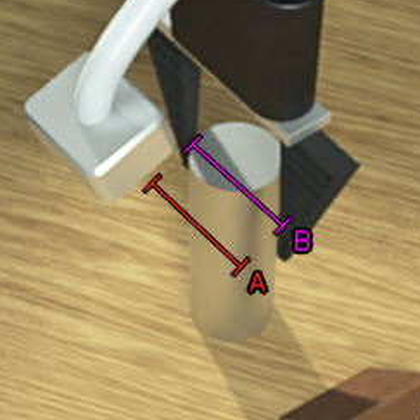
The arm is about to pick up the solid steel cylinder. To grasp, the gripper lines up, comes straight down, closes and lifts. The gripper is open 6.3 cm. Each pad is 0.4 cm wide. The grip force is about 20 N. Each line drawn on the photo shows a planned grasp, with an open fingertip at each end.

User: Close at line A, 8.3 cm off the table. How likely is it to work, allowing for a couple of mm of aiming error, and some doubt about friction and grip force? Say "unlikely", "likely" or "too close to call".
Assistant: unlikely
